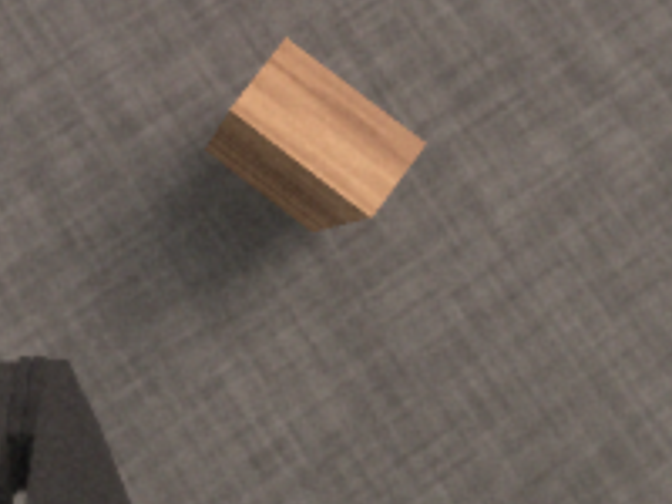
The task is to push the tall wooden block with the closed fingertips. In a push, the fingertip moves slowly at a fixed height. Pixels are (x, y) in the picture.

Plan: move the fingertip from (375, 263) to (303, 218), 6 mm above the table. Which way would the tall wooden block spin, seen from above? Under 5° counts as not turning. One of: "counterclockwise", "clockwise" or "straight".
clockwise
